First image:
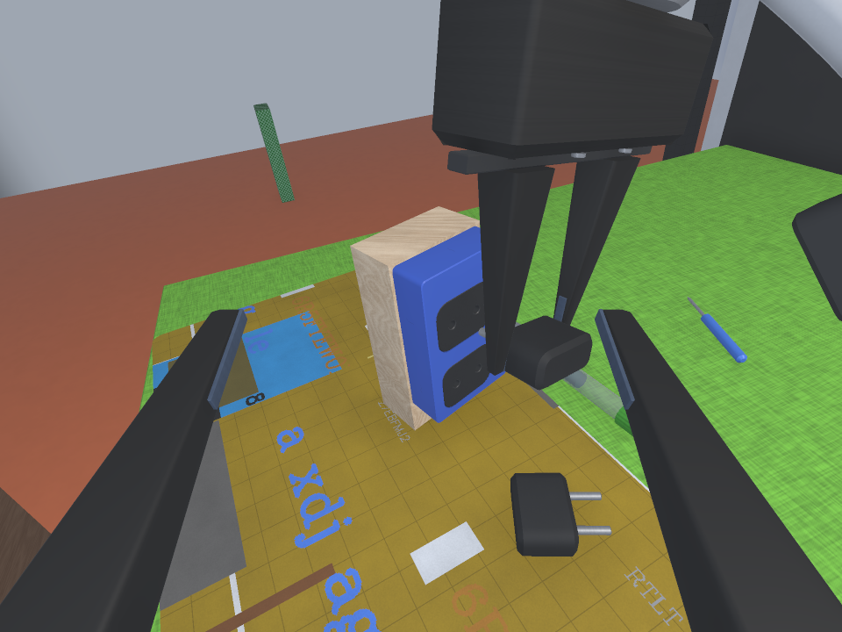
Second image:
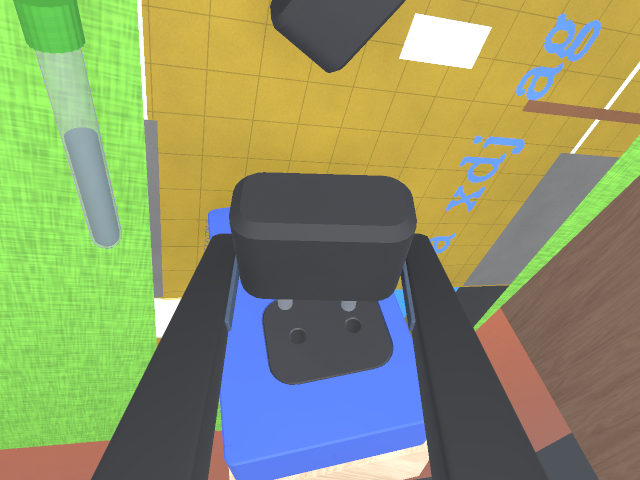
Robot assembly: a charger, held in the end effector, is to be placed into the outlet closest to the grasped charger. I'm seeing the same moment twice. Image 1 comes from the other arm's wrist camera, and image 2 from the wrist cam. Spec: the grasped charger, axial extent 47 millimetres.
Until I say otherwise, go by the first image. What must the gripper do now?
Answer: Tilt the charger's rear end 4 degrees away from the camera, pivoting on its tip. Roll it 12 degrees counterclockwise, as seen from its rear end. Move the charger 3.2 mm down in the image and 1.4 mm towards the camera. Then slide it straight in.
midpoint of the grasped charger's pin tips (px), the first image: (493, 326)
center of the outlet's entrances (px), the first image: (464, 317)
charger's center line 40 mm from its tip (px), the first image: (555, 356)
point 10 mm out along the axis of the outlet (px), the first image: (477, 324)
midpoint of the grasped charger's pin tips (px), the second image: (316, 305)
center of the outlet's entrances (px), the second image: (325, 330)
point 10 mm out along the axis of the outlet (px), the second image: (326, 314)
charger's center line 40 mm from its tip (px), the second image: (322, 219)
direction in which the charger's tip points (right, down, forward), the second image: [-0.04, 0.61, 0.79]
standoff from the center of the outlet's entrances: 18.2 mm
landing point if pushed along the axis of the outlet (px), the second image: (317, 335)
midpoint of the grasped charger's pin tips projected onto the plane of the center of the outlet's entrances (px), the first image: (468, 312)
